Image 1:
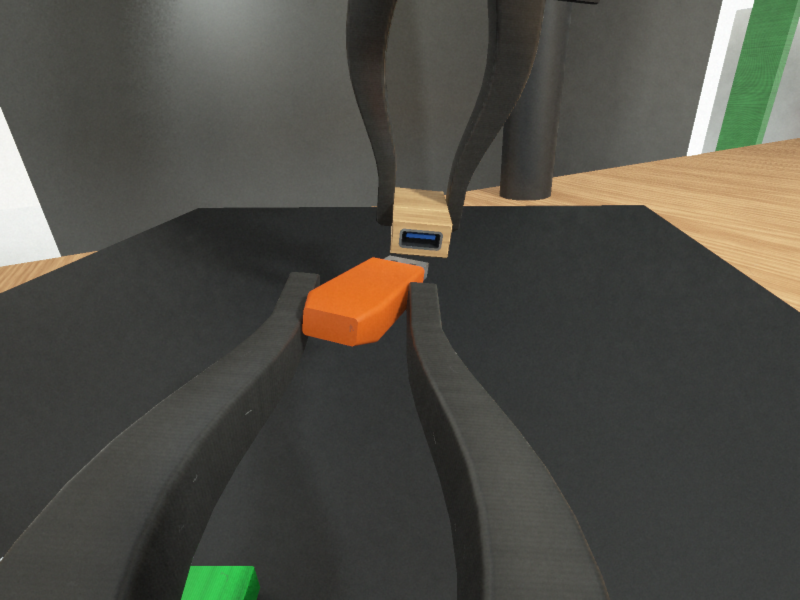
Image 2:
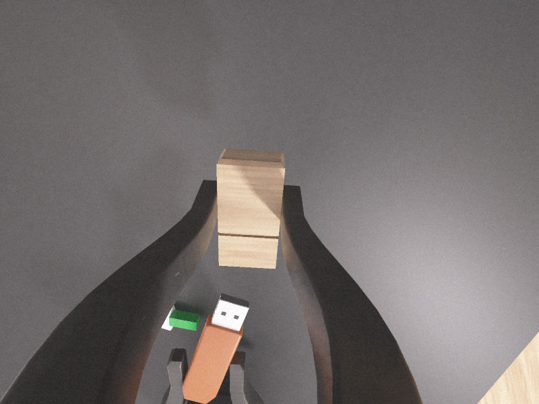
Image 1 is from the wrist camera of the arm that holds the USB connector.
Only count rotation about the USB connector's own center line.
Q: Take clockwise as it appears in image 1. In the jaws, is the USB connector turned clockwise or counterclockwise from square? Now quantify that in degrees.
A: Clockwise, 2 degrees
